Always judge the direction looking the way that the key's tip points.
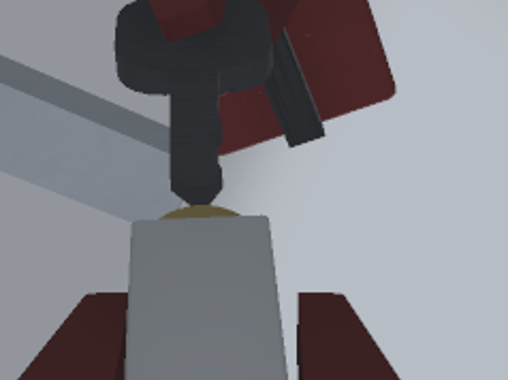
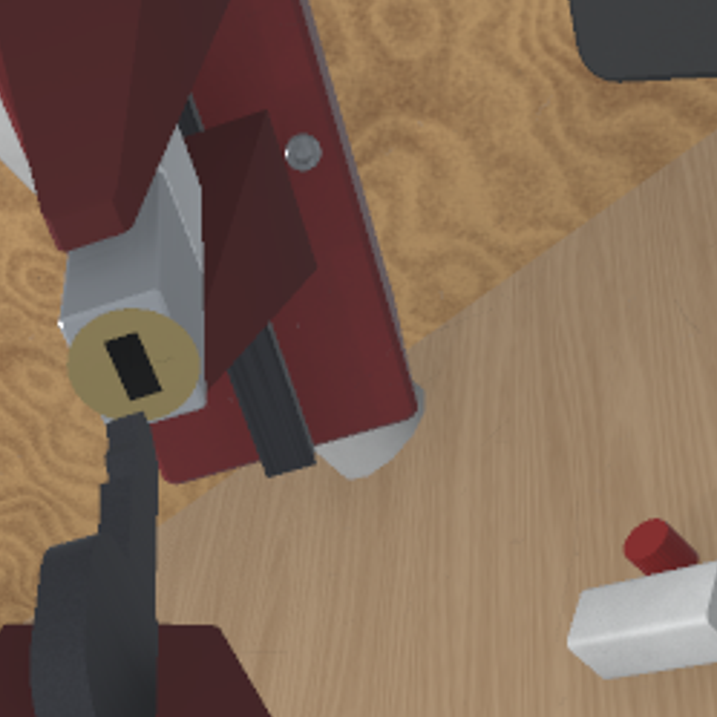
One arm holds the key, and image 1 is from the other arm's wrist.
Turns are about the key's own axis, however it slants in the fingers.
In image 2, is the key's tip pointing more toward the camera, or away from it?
away
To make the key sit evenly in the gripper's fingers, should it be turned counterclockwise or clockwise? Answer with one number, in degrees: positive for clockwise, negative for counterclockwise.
20
